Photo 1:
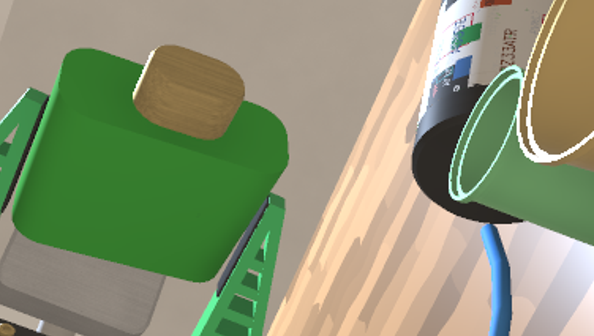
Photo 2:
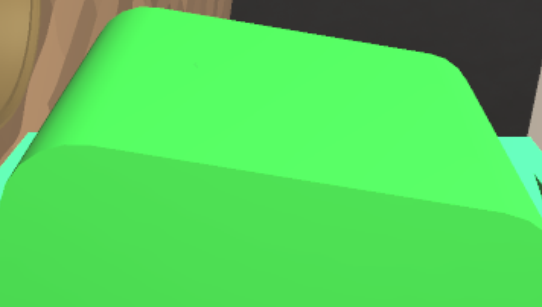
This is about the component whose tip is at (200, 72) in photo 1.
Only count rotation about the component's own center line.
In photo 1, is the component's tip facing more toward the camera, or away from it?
Toward
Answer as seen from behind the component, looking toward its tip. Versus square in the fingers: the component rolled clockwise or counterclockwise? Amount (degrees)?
10 degrees clockwise
